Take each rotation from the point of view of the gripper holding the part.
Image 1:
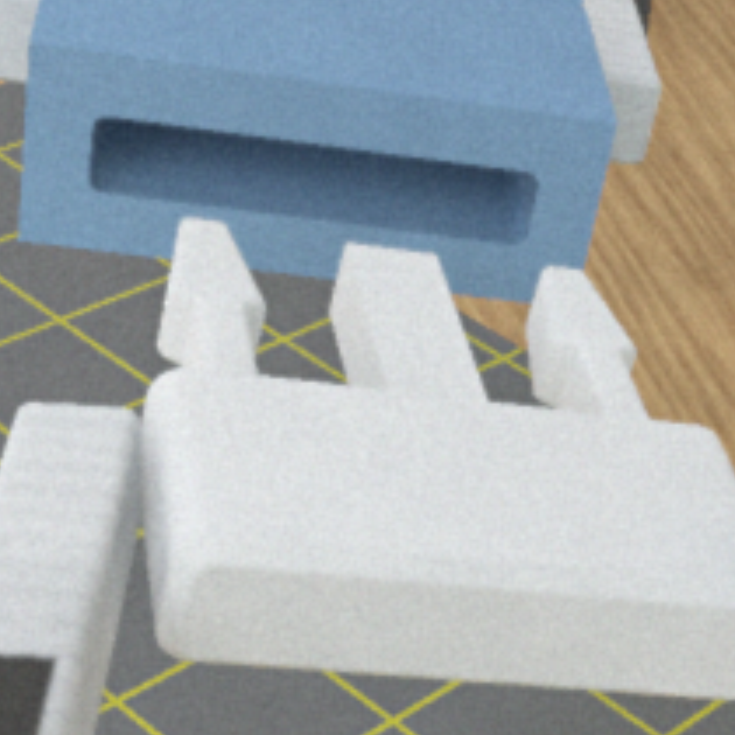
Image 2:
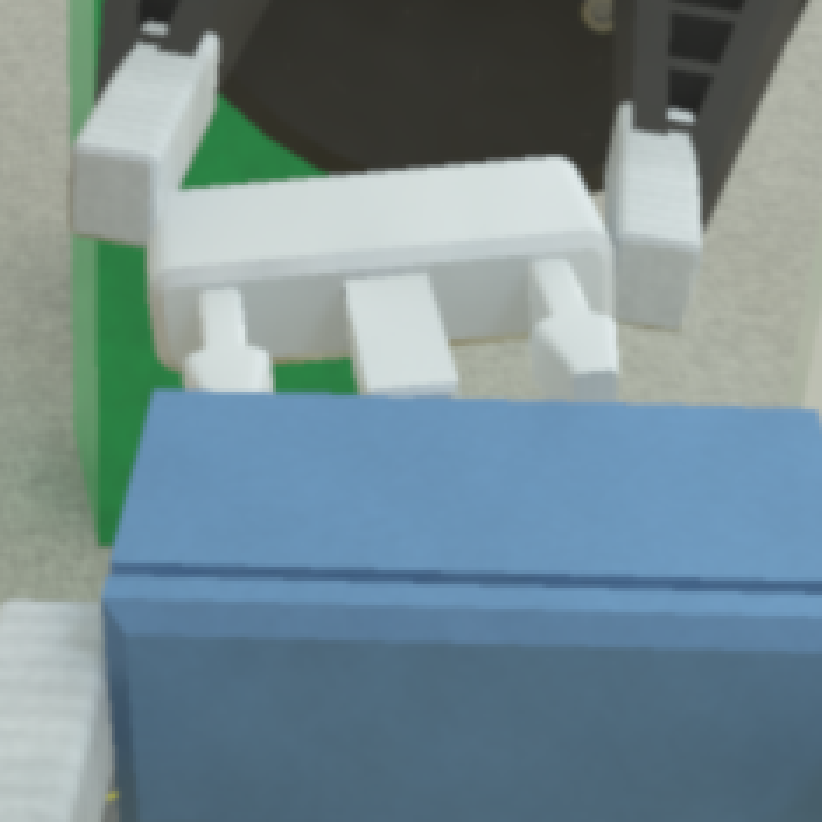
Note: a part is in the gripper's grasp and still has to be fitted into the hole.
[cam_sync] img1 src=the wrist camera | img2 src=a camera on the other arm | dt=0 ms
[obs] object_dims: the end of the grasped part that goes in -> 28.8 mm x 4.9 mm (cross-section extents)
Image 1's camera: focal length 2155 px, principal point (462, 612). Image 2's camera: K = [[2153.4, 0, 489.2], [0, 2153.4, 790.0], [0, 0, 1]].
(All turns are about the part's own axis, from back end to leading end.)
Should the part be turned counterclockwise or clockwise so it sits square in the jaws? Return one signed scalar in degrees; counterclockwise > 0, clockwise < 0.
+10.8
